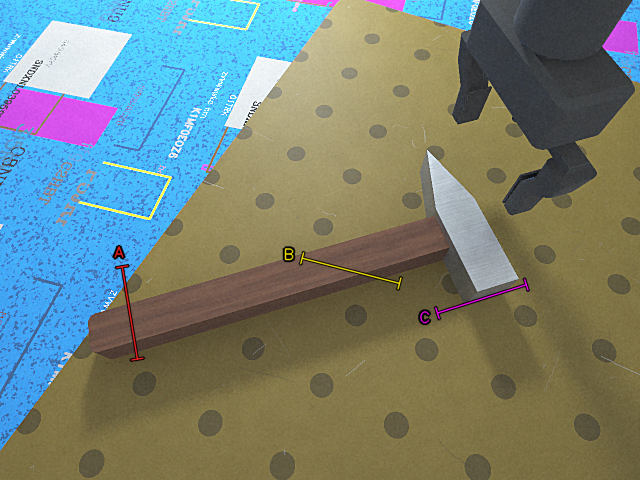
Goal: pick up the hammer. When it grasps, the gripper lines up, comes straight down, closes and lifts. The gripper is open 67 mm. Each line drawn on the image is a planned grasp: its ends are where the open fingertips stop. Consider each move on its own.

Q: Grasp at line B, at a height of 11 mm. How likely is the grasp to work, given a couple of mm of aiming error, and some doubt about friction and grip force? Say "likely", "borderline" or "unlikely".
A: unlikely

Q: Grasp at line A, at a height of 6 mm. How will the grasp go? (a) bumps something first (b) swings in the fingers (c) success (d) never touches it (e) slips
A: b

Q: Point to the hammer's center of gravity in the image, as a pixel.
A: [438, 241]
